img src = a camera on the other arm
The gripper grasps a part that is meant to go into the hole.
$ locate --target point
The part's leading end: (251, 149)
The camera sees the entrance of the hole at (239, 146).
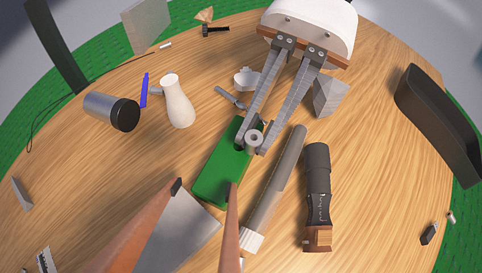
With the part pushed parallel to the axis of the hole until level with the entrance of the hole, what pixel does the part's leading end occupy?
(251, 151)

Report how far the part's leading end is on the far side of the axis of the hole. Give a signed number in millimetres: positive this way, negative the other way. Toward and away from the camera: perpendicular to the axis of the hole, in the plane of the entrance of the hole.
-3.9

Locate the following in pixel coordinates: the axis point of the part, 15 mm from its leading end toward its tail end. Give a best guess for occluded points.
(253, 140)

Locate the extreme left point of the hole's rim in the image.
(233, 145)

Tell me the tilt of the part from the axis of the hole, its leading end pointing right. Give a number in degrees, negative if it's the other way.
-2

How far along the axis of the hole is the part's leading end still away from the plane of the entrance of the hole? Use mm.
2.7 mm

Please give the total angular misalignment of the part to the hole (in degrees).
4°
